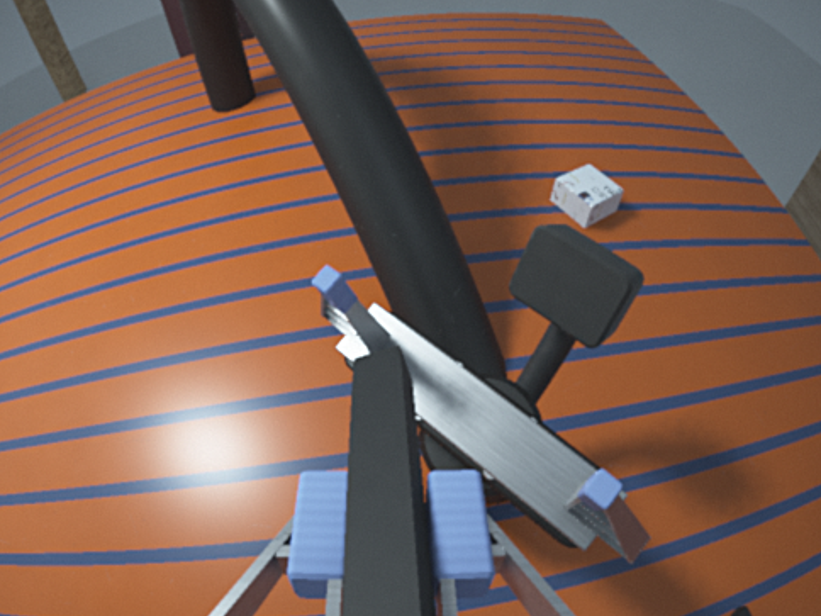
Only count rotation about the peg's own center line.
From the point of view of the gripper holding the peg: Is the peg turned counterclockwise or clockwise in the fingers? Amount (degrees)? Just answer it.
17° counterclockwise
